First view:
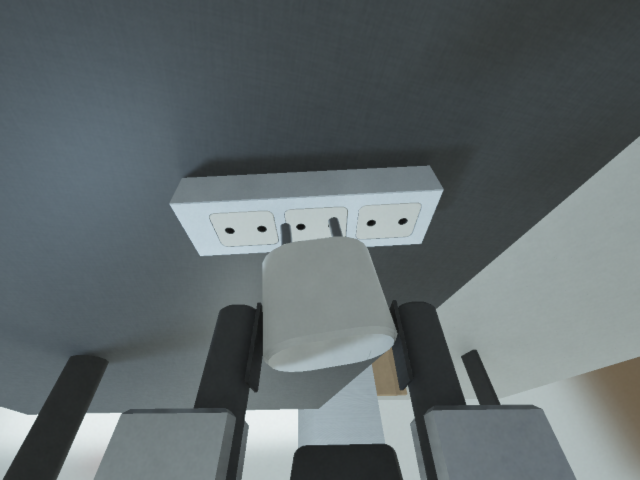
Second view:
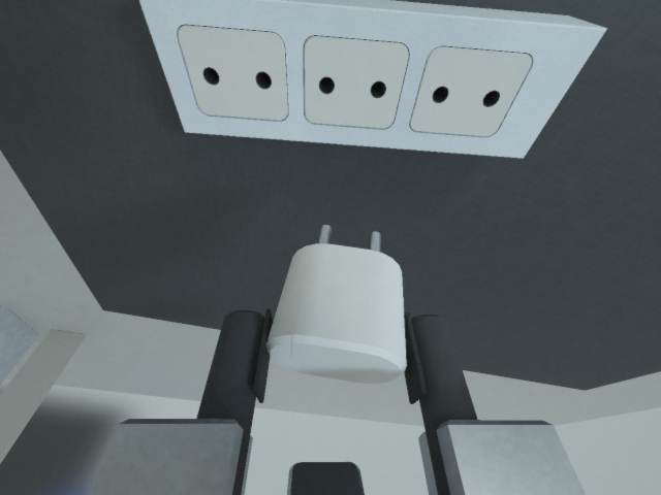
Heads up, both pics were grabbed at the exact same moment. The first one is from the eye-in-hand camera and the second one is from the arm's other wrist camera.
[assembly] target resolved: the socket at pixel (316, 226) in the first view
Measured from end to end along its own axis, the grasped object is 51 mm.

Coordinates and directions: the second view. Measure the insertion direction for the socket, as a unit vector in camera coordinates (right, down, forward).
[0.04, -0.74, 0.67]
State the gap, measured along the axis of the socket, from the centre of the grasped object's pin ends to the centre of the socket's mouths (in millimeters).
35.9
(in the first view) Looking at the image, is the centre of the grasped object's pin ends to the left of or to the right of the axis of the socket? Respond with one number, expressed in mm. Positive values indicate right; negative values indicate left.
-3.5
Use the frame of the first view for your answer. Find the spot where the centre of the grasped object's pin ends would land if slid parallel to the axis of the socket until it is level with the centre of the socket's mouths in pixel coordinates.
[307, 170]
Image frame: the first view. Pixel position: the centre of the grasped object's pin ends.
[309, 223]
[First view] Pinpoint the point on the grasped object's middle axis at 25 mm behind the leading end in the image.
[318, 275]
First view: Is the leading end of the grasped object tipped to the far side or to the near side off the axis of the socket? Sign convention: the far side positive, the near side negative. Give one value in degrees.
0
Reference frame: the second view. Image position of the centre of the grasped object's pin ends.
[350, 231]
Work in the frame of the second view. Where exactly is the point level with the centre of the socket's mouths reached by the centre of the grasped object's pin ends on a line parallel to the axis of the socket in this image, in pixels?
[349, 177]
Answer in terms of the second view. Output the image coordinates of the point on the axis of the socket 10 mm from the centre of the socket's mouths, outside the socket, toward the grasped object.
[352, 98]
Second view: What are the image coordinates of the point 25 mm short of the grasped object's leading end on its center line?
[343, 284]
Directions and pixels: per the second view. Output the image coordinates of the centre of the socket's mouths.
[352, 87]
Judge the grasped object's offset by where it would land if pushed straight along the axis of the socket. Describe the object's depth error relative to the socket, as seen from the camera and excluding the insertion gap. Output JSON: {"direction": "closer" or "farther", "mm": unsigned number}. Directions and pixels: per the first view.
{"direction": "closer", "mm": 38.5}
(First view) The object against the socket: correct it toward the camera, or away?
away
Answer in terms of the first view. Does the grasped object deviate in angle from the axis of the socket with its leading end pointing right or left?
left
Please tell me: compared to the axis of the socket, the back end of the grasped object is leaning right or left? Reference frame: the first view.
right
